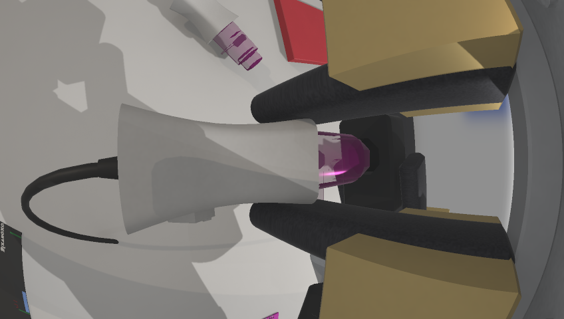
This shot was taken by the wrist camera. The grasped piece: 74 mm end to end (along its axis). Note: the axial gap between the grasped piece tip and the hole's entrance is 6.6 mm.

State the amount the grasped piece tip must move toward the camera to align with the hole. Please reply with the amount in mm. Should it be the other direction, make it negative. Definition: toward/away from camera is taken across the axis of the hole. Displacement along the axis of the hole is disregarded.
0
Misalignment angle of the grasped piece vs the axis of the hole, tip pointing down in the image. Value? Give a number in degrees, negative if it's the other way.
5
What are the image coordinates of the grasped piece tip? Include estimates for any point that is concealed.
(354, 158)
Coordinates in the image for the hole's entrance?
(363, 156)
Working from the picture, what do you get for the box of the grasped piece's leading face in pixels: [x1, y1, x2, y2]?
[340, 140, 369, 176]
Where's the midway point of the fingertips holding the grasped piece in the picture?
(275, 161)
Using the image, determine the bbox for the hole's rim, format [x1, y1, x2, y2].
[348, 138, 379, 174]
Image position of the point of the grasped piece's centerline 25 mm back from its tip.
(310, 160)
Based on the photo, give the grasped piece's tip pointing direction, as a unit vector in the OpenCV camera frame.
[0.80, -0.03, 0.60]
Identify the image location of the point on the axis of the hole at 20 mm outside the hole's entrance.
(334, 162)
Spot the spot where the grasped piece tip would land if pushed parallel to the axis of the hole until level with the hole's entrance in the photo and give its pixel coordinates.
(362, 156)
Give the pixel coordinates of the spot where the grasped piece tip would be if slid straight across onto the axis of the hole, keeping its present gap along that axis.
(354, 158)
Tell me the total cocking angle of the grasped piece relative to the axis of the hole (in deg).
5
